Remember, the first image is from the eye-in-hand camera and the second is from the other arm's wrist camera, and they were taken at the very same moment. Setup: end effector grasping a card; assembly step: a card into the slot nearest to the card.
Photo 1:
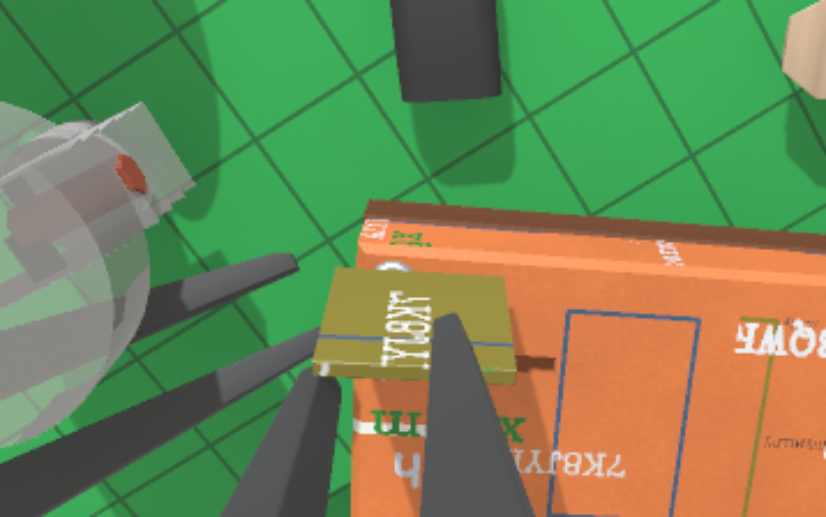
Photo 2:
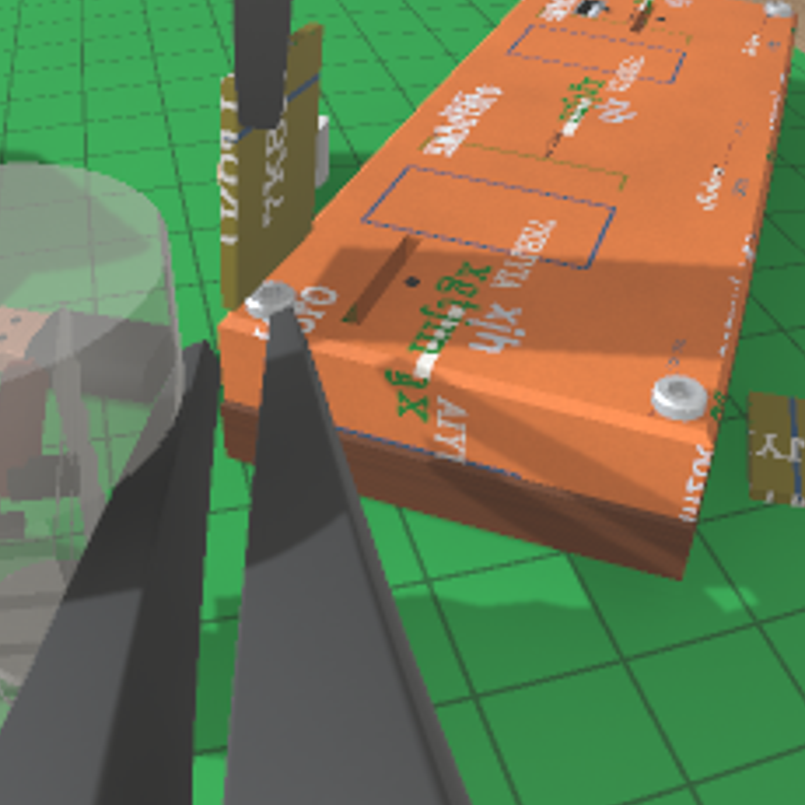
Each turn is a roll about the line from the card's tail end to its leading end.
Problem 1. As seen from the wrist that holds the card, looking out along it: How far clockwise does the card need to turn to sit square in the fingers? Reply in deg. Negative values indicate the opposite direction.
-26

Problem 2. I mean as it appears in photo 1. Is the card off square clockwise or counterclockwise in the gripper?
Clockwise

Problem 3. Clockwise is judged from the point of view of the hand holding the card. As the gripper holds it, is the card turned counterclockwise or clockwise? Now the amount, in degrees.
Clockwise, 26 degrees
